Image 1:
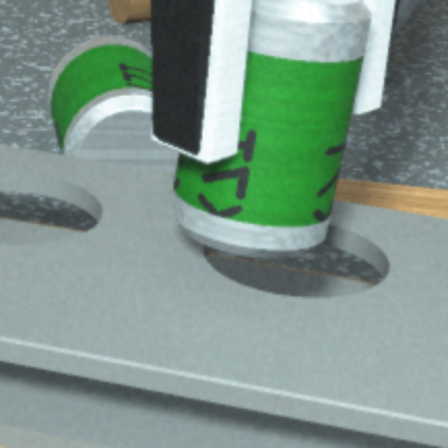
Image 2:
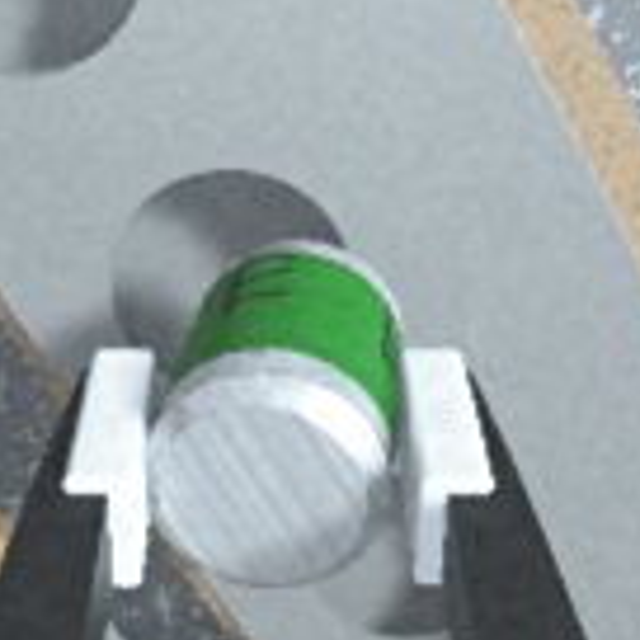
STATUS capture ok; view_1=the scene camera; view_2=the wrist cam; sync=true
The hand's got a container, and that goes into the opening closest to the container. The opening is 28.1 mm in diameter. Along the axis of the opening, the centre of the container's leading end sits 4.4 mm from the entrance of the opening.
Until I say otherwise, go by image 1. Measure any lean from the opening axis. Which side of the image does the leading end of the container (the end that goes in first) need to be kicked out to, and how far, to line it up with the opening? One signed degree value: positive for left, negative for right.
-4°
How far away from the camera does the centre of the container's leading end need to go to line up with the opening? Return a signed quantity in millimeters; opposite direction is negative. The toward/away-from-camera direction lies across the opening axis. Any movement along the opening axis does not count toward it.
4.0
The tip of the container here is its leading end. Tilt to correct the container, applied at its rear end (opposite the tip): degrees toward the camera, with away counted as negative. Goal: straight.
5°
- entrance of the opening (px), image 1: [295, 256]
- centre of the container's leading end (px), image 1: [245, 234]
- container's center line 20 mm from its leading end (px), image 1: [270, 101]
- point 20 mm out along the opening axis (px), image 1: [312, 129]
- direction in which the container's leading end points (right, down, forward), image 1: [-0.13, 0.88, 0.46]
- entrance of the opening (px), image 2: [230, 285]
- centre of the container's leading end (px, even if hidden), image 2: [301, 329]
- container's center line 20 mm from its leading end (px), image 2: [281, 413]
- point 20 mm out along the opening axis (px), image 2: [225, 362]
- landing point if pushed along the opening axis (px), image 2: [300, 312]
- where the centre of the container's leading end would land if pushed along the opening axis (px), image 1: [242, 261]
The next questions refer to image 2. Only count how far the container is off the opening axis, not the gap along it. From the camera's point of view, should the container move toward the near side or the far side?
Toward the near side.
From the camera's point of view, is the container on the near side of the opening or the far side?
The far side.
